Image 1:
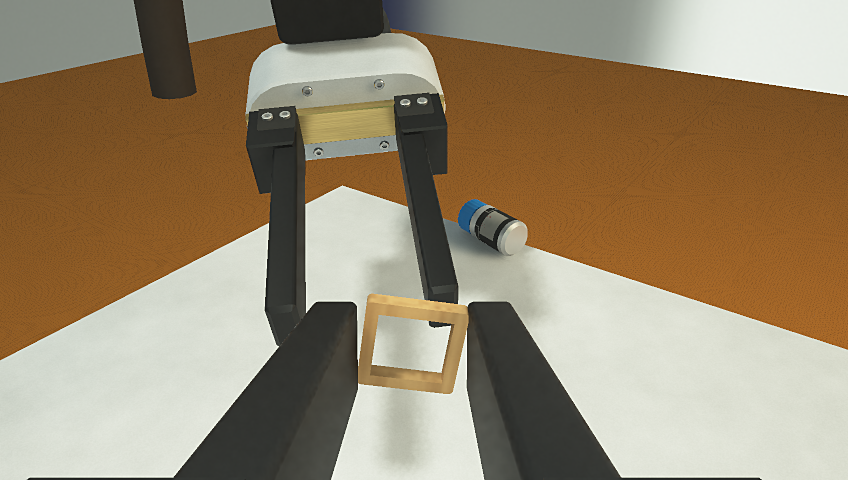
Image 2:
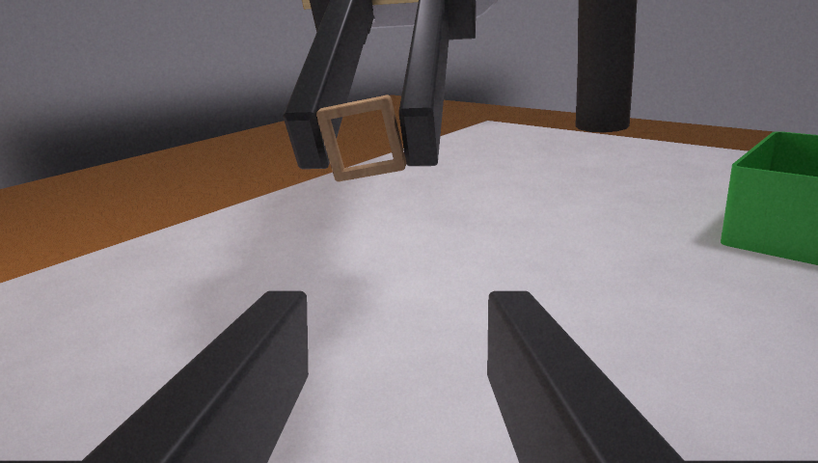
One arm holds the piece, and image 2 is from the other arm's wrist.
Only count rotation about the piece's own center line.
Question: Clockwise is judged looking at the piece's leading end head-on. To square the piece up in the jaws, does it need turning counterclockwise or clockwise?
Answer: Clockwise
